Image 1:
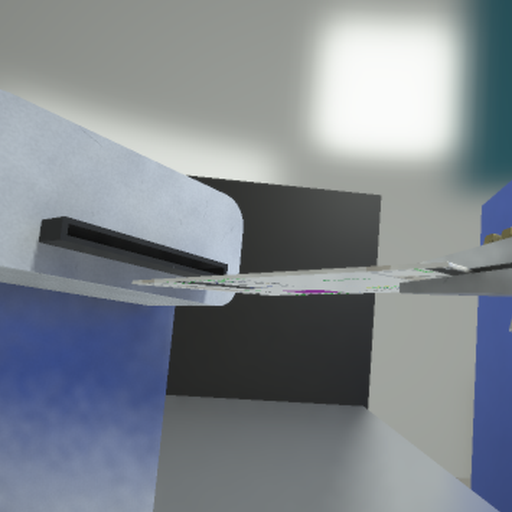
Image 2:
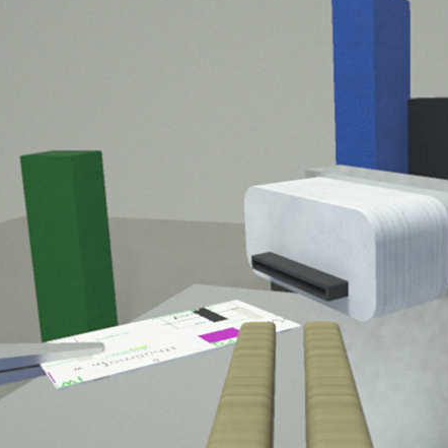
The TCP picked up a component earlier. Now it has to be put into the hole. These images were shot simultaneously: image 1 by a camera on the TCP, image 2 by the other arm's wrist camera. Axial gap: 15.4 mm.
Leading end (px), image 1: (212, 289)
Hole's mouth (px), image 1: (158, 254)
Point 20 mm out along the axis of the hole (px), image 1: (205, 250)
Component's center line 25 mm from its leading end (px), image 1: (274, 286)
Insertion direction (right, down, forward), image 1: [-0.87, -0.01, 0.49]
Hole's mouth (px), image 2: (286, 276)
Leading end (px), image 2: (266, 312)
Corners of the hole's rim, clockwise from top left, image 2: (253, 259), (325, 289), (325, 297), (253, 265)
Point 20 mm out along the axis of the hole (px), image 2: (244, 286)
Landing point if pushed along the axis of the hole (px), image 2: (298, 304)
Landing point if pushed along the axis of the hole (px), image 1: (177, 290)

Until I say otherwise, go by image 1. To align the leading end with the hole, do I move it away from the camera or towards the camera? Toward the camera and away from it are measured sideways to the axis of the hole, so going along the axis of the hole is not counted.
Towards

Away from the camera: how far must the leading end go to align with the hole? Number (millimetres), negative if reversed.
-6.0

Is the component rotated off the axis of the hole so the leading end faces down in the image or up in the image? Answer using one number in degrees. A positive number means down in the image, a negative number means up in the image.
1

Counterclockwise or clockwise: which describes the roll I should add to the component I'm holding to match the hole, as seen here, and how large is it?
Clockwise, 6°.

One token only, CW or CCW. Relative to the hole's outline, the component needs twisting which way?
CW

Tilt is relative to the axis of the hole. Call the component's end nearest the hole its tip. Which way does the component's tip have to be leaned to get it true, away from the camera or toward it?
Toward

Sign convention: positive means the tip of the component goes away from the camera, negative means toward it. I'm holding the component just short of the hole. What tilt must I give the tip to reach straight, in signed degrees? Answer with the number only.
-2

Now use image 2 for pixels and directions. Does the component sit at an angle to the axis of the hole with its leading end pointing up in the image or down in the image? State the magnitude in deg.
1° down
